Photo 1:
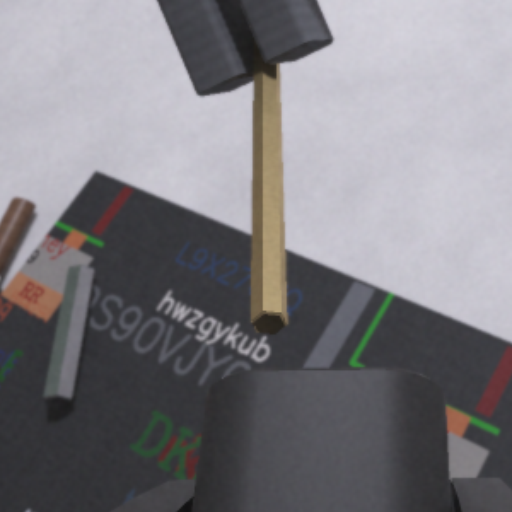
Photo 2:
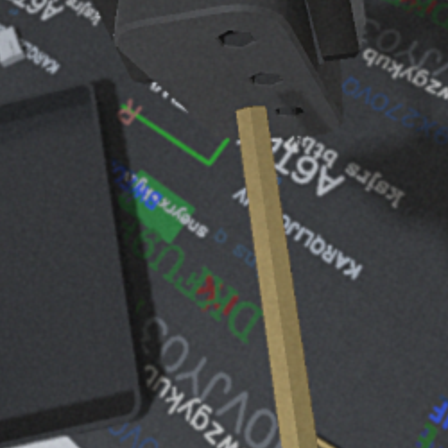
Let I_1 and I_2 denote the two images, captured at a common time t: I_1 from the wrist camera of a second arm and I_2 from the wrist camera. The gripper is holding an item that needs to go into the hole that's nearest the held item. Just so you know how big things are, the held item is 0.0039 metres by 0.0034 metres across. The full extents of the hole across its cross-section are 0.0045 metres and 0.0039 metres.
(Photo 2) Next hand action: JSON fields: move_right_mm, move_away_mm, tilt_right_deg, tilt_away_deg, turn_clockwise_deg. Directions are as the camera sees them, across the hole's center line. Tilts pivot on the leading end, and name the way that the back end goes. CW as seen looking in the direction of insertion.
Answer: {"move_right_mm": -2.0, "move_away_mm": -0.2, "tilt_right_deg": -9, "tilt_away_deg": -9, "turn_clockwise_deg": -13}
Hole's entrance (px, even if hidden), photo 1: [280, 400]
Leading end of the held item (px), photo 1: [269, 324]
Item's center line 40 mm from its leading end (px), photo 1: [267, 100]
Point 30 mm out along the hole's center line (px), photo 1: [297, 161]
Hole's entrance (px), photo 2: [236, 40]
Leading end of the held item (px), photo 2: [251, 108]
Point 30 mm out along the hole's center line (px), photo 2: [225, 301]
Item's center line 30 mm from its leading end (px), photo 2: [293, 399]
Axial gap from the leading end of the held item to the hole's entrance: 8.9 mm
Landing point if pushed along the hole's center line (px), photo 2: [252, 41]
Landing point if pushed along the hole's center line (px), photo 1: [262, 404]

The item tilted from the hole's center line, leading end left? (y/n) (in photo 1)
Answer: No

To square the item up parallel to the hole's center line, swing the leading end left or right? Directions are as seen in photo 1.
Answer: Left

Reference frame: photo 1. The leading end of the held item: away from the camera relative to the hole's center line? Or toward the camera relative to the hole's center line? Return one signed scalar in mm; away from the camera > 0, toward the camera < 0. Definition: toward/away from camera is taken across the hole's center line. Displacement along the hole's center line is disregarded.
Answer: 1.2

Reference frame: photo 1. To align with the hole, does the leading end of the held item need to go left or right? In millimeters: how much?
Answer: Right, 1.7 mm
